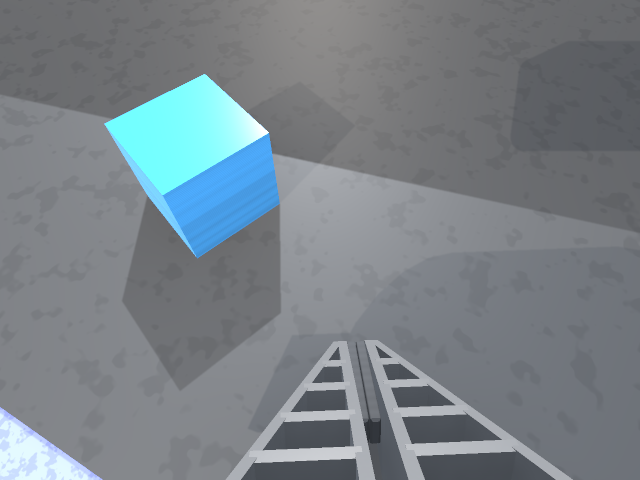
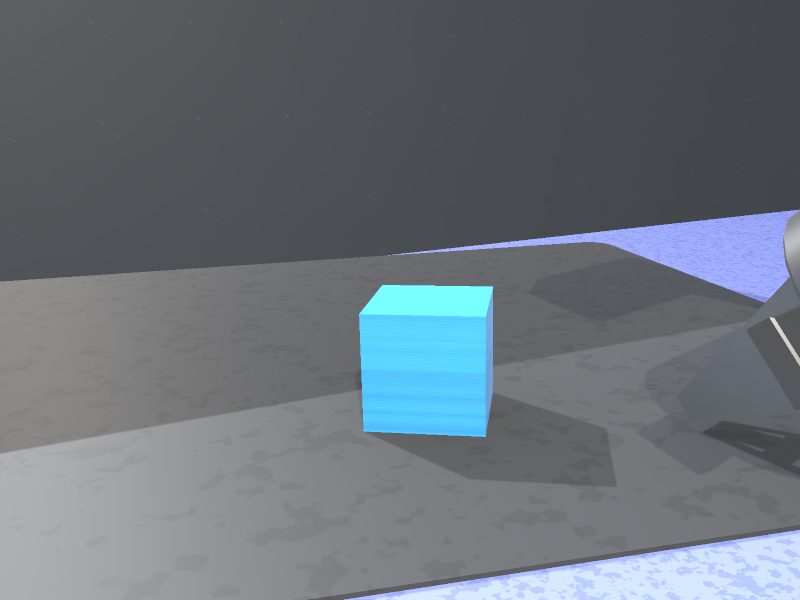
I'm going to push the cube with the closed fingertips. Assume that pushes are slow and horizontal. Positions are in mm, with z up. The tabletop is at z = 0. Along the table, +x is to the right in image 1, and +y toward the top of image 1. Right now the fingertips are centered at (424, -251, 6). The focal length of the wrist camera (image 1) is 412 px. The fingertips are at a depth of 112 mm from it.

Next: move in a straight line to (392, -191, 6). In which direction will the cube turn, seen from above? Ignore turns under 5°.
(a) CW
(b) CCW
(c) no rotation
b

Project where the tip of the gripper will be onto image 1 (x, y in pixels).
(255, 179)

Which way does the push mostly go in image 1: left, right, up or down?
up
